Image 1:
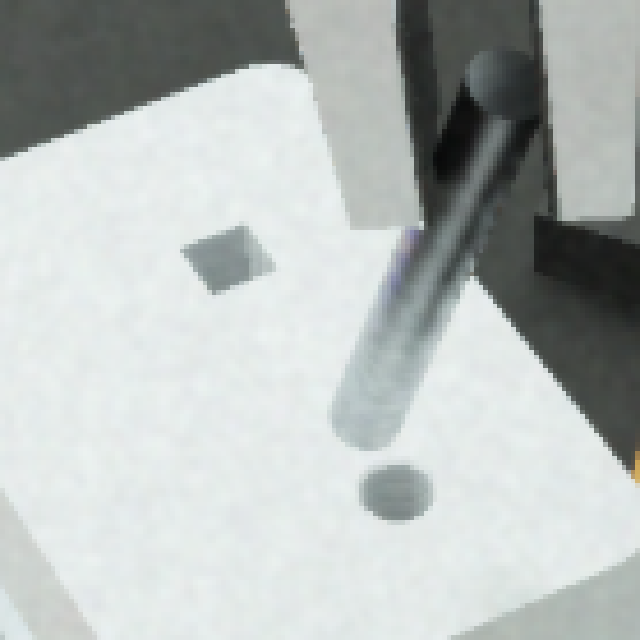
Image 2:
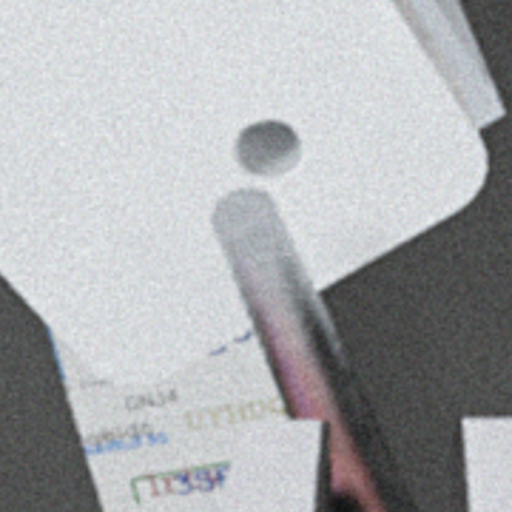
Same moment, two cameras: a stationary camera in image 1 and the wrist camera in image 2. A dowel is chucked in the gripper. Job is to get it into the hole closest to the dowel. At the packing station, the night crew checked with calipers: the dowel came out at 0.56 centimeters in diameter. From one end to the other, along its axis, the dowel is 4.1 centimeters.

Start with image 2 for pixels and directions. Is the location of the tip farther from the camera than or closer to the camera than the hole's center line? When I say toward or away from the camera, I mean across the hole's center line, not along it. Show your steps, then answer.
Image 2: tip at (243, 214), hole at (269, 151)
Image 1: tip at (364, 418), hole at (397, 490)
Let g be the gap along the axis, d the offset away from image 2's camera, and s the offset to the right in image 2
s ≈ -2.3 mm
In image 2 it looks 5.1 mm out along the axis: 0.44 g + 0.9 d + 0.02 s = 5.1
In image 1 it looks 5.3 mm out along the axis: 0.66 g - 0.75 d - 0.07 s = 5.3
Solving: g = 9.2 mm, d = 1.2 mm
Final answer: Farther
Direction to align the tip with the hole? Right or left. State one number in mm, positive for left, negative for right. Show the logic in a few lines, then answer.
Tip at (243, 214), hole at (269, 151)
Gap along the axis ≈ 9.3 mm
Pushed straight in, it lands at (244, 164)
Its miss has a component of 26.0 px left
Scale that way ≈ 11.38 px/mm
Offset = 26.0 / 11.38 = 2.3 mm
Final answer: -2.3
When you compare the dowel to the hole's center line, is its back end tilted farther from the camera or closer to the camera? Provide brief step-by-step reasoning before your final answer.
Tip at (243, 214)
30 mm back along its center line: (360, 487)
If it were straight, that would be at (241, 445)
The difference has a component of 62.5 px farther from the camera
At about 12.46 px/mm, that's 62.5 / 12.46 = 5.0 mm
Its back end leans asin(5.0 / 30) = 10° that way, so its tip points closer to the camera
Final answer: Farther
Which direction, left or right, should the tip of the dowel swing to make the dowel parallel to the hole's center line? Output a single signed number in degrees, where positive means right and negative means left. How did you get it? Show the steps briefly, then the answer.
Tip at (243, 214)
30 mm back along its center line: (360, 487)
If it were straight, that would be at (241, 445)
The difference has a component of 120.7 px right
At about 15.74 px/mm, that's 120.7 / 15.74 = 7.7 mm
Its back end leans asin(7.7 / 30) = 15° that way, so its tip points left
Final answer: +15
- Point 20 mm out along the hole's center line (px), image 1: (394, 305)
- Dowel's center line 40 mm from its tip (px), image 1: (504, 95)
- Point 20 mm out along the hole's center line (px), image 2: (273, 267)
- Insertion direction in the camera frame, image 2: [-0.14, -0.43, 0.89]
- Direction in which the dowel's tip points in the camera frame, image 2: [-0.38, -0.56, 0.74]
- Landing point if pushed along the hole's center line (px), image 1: (366, 500)
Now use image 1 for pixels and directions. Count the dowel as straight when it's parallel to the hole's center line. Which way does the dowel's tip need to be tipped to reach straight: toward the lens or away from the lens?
Toward the lens, by 11°.
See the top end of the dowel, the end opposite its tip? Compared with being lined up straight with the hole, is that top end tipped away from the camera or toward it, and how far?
Toward the camera, 11 degrees.
